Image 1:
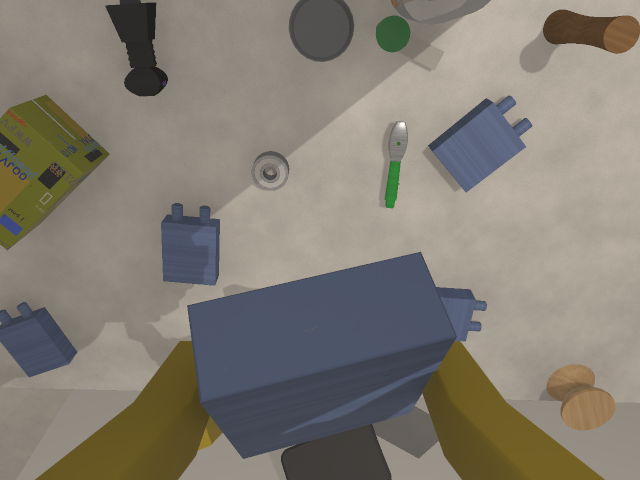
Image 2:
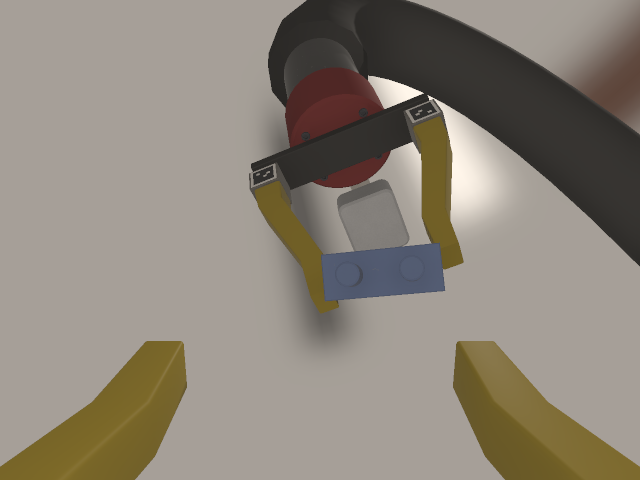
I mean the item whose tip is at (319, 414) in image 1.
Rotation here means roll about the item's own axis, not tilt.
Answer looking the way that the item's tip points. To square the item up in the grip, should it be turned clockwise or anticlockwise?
Clockwise
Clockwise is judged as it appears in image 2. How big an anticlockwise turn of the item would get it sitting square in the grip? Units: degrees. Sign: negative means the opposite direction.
15
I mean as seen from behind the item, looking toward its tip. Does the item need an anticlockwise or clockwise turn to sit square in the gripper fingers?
Clockwise
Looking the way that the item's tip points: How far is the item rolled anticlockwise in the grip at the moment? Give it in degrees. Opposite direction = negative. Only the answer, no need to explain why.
15
